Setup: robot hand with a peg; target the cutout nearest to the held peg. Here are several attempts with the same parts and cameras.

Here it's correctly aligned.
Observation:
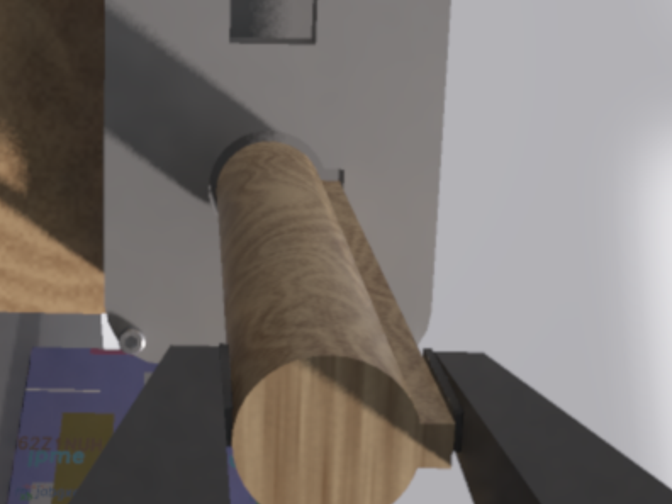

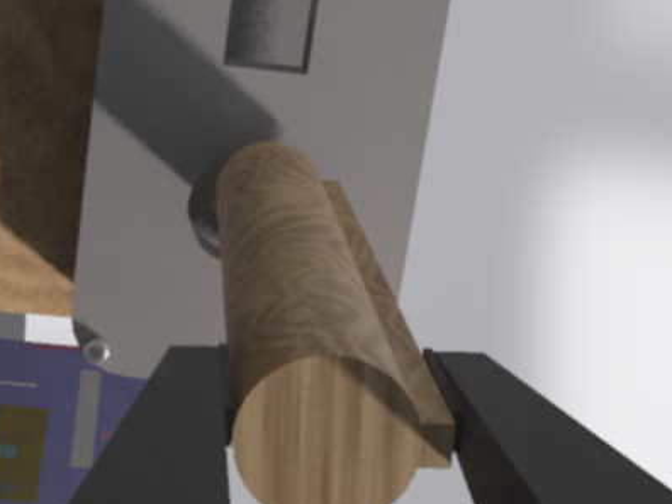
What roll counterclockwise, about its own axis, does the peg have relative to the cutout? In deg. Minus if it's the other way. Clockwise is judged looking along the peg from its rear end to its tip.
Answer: 6

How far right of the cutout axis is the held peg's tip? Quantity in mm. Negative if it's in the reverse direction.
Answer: 5.4

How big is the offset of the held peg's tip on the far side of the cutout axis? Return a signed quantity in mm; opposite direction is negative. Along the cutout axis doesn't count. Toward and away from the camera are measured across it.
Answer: -3.4
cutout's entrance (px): (245, 210)
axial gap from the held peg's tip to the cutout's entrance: 3.6 mm

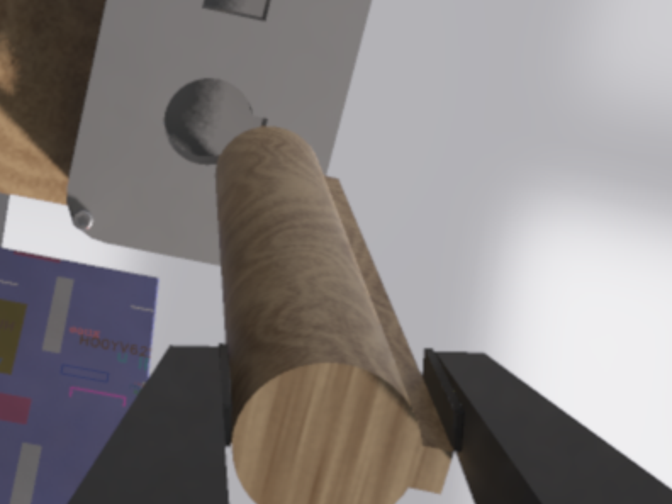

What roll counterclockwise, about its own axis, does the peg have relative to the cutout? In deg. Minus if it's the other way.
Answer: 0

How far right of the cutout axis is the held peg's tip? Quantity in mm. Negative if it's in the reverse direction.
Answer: 7.0

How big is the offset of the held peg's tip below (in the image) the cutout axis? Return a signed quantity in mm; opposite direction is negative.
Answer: -6.0
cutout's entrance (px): (208, 122)
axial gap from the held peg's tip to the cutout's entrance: 64.5 mm
